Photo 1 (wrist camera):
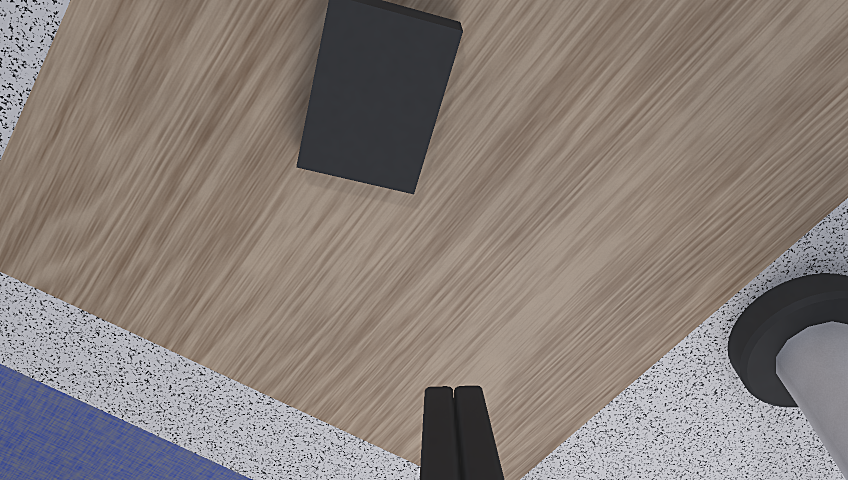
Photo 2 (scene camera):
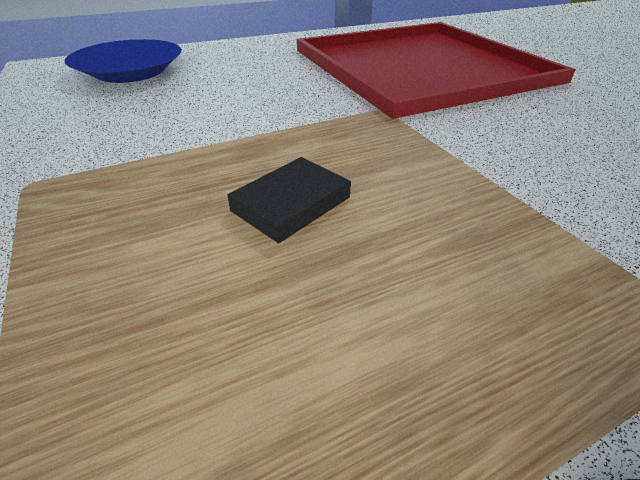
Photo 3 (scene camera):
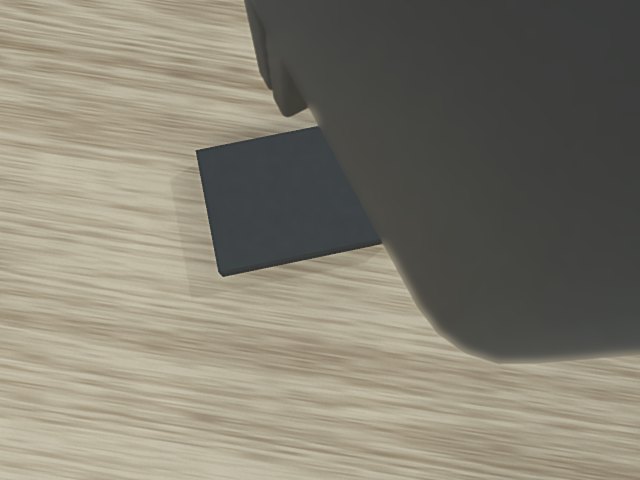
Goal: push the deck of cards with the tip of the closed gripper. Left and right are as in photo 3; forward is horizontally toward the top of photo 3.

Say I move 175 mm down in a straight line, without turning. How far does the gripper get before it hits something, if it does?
All the way
